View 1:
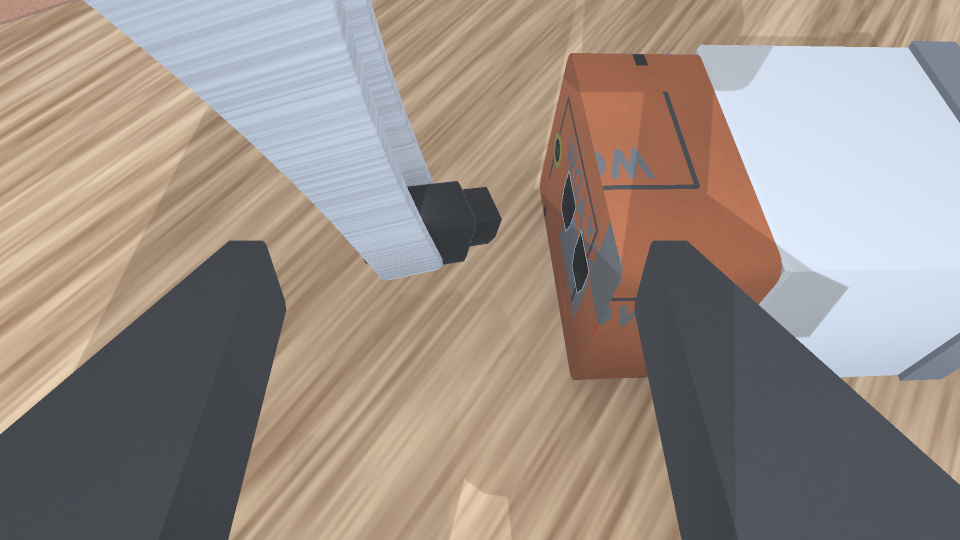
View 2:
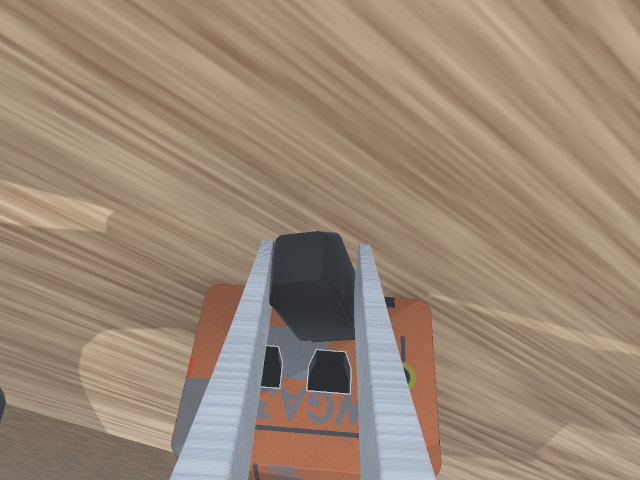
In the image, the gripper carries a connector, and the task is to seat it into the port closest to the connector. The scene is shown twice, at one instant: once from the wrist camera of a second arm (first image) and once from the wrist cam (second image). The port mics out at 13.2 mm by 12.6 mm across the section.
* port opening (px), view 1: x=567, y=204
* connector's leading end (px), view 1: x=489, y=217
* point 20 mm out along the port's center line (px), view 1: x=497, y=205
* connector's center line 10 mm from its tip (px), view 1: x=456, y=222
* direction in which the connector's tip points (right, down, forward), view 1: [0.92, -0.15, 0.36]
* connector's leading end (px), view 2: x=334, y=319
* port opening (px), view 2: x=329, y=371
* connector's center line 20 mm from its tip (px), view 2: x=317, y=289
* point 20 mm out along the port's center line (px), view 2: x=333, y=339
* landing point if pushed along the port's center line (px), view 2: x=329, y=354
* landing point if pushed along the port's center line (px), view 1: x=564, y=216

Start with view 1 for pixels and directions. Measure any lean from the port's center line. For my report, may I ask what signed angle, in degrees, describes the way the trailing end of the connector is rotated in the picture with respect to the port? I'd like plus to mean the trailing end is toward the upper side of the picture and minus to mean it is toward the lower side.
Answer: -6°

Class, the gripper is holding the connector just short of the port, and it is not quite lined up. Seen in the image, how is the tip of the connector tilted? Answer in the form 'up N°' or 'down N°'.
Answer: up 6°

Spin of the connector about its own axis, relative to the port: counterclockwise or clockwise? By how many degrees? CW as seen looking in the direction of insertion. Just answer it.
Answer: 2° counterclockwise

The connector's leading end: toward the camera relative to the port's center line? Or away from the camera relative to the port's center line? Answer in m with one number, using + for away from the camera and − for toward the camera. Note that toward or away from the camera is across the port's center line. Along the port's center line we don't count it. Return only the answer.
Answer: 0.004

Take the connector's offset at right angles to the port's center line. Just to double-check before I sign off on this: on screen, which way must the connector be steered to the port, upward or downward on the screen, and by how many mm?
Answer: Upward, 4 mm

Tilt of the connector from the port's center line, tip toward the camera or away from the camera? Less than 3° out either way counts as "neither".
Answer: away

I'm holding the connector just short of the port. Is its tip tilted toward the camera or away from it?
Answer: Away from the camera.

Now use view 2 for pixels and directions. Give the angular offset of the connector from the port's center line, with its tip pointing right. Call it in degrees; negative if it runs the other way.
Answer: 15

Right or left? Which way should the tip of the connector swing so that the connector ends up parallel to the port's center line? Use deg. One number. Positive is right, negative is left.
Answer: -15
